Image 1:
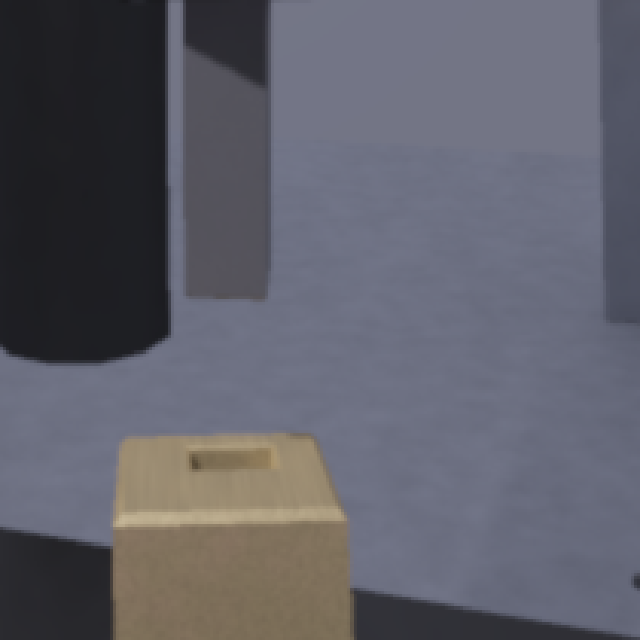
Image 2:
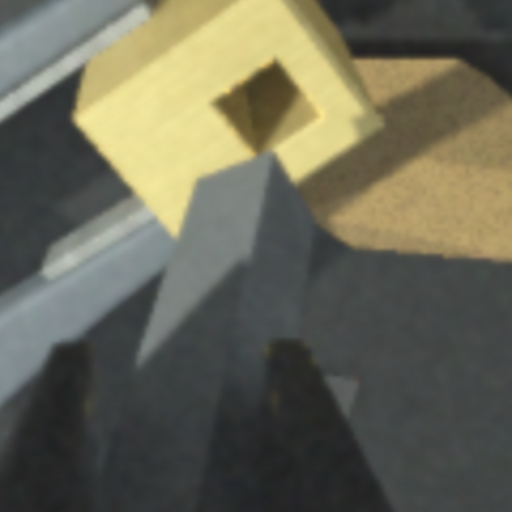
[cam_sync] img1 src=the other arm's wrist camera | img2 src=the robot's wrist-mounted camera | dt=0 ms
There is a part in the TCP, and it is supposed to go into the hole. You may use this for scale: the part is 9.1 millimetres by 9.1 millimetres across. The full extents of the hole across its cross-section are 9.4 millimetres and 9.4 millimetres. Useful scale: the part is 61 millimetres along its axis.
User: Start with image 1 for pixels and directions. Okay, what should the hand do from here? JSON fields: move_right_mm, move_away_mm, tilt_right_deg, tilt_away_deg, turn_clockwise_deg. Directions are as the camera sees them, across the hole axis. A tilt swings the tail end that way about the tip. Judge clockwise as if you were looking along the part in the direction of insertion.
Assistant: {"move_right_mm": -0.1, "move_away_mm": 3.4, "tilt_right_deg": -1, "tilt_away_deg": 15, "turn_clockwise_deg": -7}
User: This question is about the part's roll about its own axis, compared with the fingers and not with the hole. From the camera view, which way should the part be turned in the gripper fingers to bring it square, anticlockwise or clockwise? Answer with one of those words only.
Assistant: clockwise
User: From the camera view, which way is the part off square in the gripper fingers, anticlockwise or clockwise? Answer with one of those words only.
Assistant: anticlockwise
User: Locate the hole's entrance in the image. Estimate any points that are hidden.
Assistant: x=232, y=456
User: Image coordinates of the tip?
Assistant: x=228, y=282
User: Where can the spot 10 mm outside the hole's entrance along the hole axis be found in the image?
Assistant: x=230, y=364
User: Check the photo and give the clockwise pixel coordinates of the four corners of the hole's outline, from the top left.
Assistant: x=190, y=446, x=270, y=444, x=277, y=467, x=191, y=470
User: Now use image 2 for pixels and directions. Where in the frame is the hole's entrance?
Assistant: x=267, y=110
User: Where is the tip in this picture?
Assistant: x=255, y=195
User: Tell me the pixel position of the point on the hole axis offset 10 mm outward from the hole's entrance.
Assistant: x=275, y=142
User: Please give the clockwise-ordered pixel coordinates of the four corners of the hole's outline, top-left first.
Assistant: x=213, y=103, x=277, y=59, x=321, y=117, x=258, y=159
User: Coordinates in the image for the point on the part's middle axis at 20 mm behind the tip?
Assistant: x=226, y=324
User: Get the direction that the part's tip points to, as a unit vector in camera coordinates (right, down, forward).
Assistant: [0.19, -0.48, 0.85]
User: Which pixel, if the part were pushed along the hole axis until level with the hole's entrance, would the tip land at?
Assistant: x=244, y=125
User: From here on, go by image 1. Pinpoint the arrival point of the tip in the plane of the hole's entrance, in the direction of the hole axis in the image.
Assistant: x=233, y=465
